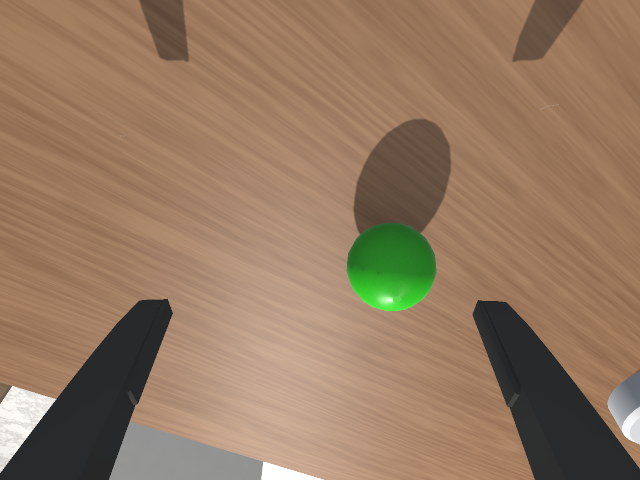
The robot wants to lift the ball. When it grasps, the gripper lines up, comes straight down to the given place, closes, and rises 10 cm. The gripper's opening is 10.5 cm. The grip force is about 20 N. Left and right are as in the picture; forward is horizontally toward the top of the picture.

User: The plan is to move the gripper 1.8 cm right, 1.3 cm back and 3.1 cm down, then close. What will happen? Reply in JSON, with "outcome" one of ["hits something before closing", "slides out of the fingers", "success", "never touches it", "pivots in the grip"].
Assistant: {"outcome": "success"}
